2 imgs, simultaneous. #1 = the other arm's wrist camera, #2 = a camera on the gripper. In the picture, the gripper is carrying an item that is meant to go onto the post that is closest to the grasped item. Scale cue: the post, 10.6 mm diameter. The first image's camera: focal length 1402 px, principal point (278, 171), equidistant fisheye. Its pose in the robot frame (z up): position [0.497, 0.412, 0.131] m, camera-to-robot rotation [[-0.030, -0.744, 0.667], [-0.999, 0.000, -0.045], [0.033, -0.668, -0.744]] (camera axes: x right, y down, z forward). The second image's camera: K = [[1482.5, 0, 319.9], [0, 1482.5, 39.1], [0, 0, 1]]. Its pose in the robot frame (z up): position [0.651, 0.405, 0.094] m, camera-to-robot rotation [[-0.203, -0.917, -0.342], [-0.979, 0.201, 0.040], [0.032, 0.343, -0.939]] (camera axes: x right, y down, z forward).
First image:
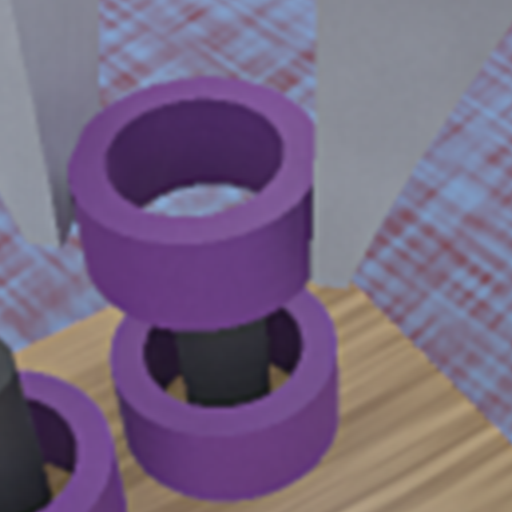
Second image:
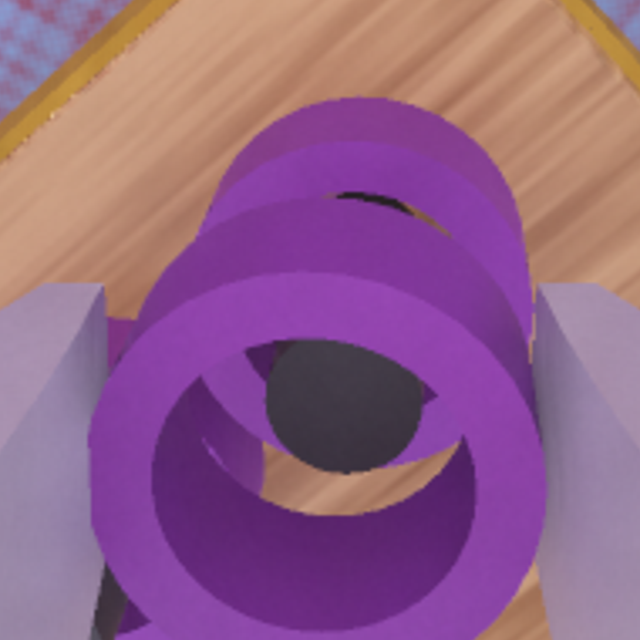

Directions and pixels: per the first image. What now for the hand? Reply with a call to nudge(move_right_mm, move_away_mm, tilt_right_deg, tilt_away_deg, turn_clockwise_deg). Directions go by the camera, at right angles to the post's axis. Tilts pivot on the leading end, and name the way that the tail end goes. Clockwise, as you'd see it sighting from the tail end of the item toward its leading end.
nudge(0.6, -1.4, 0, 0, 0)
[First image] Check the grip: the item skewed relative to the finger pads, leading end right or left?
right
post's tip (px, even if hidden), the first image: (211, 252)
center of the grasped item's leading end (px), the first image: (204, 242)
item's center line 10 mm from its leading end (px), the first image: (196, 174)
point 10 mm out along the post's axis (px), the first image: (203, 183)
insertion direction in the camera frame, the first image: [0.05, 0.76, 0.65]
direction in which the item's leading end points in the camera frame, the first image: [0.05, 0.76, 0.65]
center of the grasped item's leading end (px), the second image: (328, 387)
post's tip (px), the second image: (343, 402)
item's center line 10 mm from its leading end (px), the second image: (316, 464)
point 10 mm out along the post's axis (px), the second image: (333, 479)
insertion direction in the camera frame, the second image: [0.08, -0.23, 0.97]
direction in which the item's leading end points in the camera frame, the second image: [0.08, -0.24, 0.97]
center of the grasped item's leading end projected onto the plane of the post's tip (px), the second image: (328, 386)
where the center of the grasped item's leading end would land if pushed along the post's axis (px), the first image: (204, 244)
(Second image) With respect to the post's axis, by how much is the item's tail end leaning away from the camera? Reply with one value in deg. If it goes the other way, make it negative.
0
